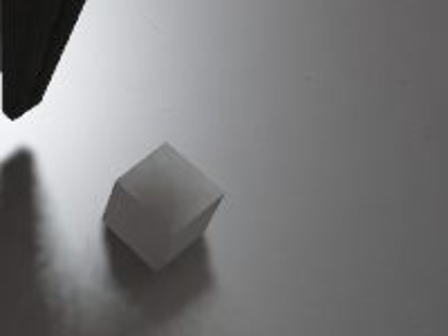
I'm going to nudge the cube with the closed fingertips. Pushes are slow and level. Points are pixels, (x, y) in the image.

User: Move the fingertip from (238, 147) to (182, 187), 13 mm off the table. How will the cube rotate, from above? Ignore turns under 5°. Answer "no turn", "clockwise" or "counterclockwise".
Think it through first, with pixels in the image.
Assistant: In the image, it goes mostly left.
The center of mass is at (161, 206). Projected to the push's height, it's at (163, 200).
The push's line passes through the center of mass.
Pushing left, through the center of mass, slides it with almost no turn.
Answer: no turn
